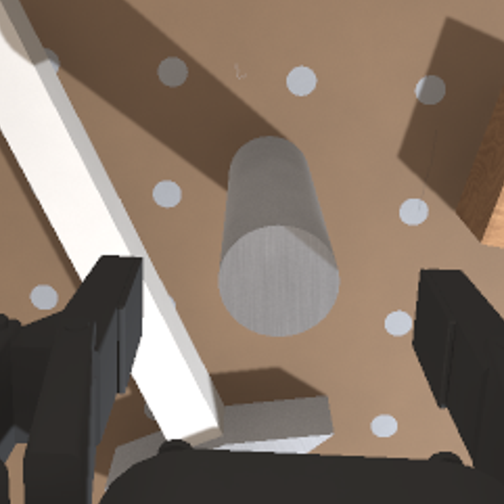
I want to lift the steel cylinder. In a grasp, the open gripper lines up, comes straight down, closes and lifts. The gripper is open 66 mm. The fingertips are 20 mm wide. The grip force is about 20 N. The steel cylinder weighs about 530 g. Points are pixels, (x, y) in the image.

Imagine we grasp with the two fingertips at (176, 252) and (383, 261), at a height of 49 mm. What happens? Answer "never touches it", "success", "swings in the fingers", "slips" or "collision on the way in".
success
